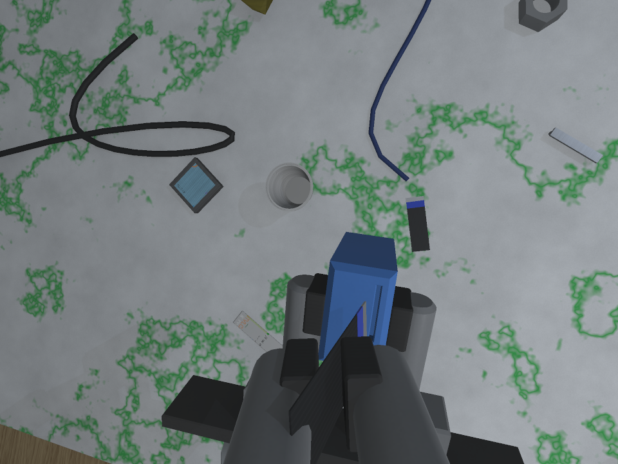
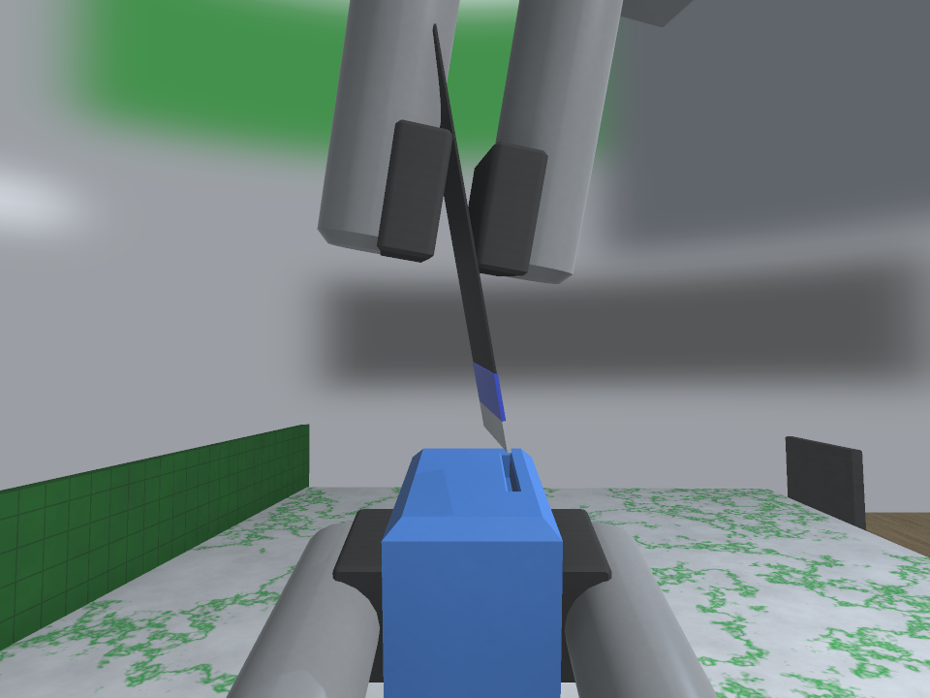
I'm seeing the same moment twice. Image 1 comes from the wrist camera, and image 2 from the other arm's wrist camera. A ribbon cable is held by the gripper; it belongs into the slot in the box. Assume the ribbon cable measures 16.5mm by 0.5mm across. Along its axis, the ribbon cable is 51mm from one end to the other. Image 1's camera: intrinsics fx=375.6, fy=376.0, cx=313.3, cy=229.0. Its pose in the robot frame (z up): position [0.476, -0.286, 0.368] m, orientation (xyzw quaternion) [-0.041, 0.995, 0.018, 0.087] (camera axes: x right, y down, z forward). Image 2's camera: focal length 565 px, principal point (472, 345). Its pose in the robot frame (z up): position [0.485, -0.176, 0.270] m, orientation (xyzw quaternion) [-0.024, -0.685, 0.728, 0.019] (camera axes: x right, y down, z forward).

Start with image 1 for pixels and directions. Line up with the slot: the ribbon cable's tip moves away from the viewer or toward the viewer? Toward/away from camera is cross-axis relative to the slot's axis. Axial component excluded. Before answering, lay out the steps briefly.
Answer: Image 1: tip at (365, 329), slot at (374, 314)
Image 2: tip at (496, 437), slot at (509, 469)
Let g be the gap along the axis, d the offset away from image 1's camera, and s the offset to the right in image 1
s ≈ -2.1 mm
In image 1 it looks 4.5 mm out along the axis: 0.39 g + 0.92 d + 0.02 s = 4.5
In image 2 it looks 4.3 mm out along the axis: 0.95 g - 0.3 d + 0.04 s = 4.3
Solving: g = 5.4 mm, d = 2.6 mm
Answer: toward
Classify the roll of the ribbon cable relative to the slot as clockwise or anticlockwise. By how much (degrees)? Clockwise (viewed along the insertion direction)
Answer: 9° anticlockwise
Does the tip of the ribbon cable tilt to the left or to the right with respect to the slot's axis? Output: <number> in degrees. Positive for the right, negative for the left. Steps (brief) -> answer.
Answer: Tip at (365, 329)
30 mm back along its center line: (333, 386)
If it were straight, that would be at (358, 392)
The difference has a component of 25.4 px to the left
At about 4.89 px/mm, that's 25.4 / 4.89 = 5.2 mm
Its rear end leans asin(5.2 / 30) = 10° that way, so its tip points to the right
Answer: +10
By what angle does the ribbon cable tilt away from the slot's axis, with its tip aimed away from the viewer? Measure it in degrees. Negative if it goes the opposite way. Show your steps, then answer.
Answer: Tip at (365, 329)
30 mm back along its center line: (333, 386)
If it were straight, that would be at (358, 392)
The difference has a component of 1.2 px toward the viewer
At about 4.38 px/mm, that's 1.2 / 4.38 = 0.3 mm
Its rear end leans asin(0.3 / 30) = 1° that way, so its tip points away from the viewer
Answer: +1
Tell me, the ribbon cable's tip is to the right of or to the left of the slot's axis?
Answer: left
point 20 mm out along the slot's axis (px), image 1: (372, 346)
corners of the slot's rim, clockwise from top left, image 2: (501, 453), (509, 453), (518, 490), (508, 490)
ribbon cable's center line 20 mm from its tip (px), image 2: (471, 294)
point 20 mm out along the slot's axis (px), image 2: (509, 330)
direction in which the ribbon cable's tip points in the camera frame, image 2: [0.17, 0.98, 0.09]
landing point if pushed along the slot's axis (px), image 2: (496, 475)
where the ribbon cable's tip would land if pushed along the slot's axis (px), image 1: (366, 321)
